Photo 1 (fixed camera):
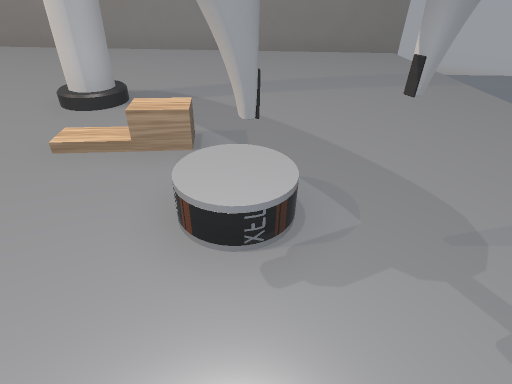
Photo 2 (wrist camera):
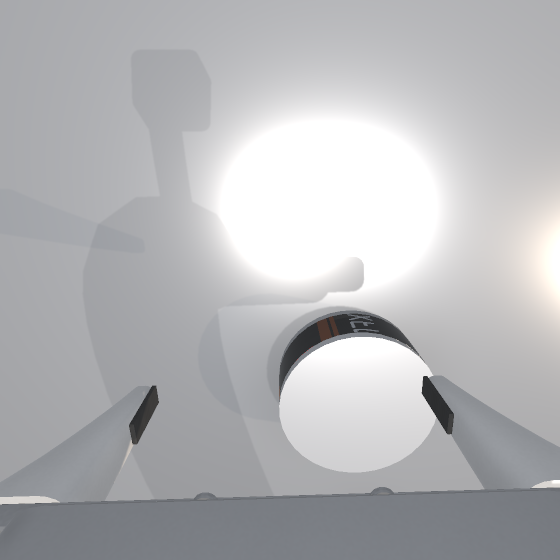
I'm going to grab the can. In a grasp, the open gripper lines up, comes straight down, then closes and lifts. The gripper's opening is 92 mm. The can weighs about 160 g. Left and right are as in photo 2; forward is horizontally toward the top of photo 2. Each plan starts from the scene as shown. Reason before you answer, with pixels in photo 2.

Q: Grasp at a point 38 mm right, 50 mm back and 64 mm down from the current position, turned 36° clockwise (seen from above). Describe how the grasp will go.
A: Open fingertips: (285, 359) and (418, 437)
Their height above the table: 26 mm
Way in: clear.
The fingers overlap it by 9 mm from their tips.
Width at the pads: 84 mm
Once gripped, the pads press on it head-on.
Weight: about 160 g
Center of mass: (352, 389), 1 mm horizontally from the middle of where it's gripped
The pads can hold that.
Answer: It's held firmly, and lifts cleanly.

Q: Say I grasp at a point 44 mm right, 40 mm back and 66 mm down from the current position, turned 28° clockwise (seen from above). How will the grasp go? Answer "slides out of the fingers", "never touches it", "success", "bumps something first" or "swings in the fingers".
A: Open fingertips: (291, 349) and (436, 412)
Their height above the table: 24 mm
Way in: clear.
The fingers overlap it by 11 mm from their tips.
Width at the pads: 82 mm
Once gripped, the pads press on it about 10° from head-on.
Weight: about 160 g
Center of mass: (352, 389), 11 mm horizontally from the middle of where it's gripped
The pads can hold that.
Answer: success

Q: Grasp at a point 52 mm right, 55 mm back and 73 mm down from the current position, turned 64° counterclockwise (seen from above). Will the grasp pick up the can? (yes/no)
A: Open fingertips: (339, 456) and (414, 332)
Their height above the table: 17 mm
Way in: clear.
The fingers overlap it by 18 mm from their tips.
Width at the pads: 81 mm
Once gripped, the pads press on it about 15° from head-on.
Weight: about 160 g
Center of mass: (352, 389), 15 mm horizontally from the middle of where it's gripped
The pads can hold that.
Answer: yes

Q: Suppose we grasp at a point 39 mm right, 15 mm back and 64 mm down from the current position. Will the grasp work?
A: Open fingertips: (272, 346) and (447, 339)
Their height above the table: 26 mm
Way in: clear.
The fingers overlap it by 9 mm from their tips.
They meet a corner or a slope.
That's too steep for friction to hold.
Answer: No

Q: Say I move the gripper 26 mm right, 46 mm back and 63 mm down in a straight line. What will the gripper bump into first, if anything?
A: Path of the gripper's tip: (289, 389) to (332, 394)
Height above the table: 90 mm to 27 mm
After 73 mm, a finger hits the can at (419, 385).
Answer: The can

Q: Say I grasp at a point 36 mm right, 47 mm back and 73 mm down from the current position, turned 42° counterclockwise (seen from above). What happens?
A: Open fingertips: (290, 432) and (410, 335)
Their height above the table: 17 mm
Way in: clear.
The fingers overlap it by 18 mm from their tips.
Width at the pads: 84 mm
Once gripped, the pads press on it head-on.
Weight: about 160 g
Center of mass: (352, 389), 4 mm horizontally from the middle of where it's gripped
The pads can hold that.
Answer: It's held firmly, and lifts cleanly.
